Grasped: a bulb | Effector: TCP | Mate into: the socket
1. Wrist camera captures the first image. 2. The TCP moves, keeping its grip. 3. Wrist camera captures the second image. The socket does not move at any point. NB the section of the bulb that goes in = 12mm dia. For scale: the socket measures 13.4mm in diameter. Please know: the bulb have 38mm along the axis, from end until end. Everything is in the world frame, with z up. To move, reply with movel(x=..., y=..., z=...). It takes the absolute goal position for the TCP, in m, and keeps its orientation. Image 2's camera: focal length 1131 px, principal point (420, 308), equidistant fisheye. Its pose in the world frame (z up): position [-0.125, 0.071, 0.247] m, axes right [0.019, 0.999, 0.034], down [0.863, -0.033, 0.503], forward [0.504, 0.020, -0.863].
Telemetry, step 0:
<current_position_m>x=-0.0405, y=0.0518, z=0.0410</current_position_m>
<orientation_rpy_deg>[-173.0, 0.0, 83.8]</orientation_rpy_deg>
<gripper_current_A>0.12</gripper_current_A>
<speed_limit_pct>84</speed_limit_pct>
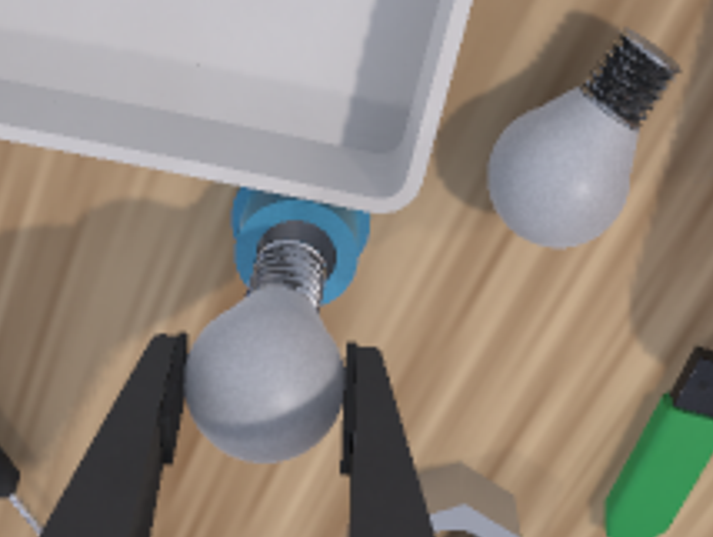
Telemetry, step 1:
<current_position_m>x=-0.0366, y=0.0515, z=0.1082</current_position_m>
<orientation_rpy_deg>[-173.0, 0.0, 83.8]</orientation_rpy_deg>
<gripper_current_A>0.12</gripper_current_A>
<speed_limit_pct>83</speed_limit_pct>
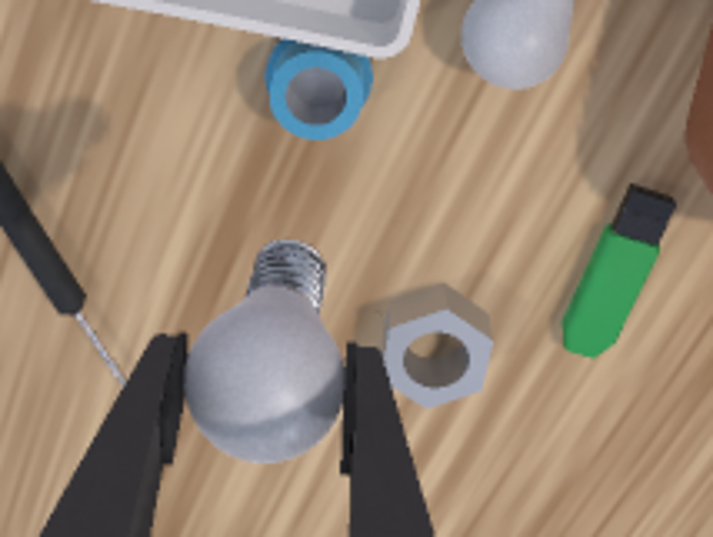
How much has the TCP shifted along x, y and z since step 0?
x=0.0039, y=-0.0003, z=0.0672

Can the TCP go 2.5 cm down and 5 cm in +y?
movel(x=-0.0366, y=0.1015, z=0.0832)
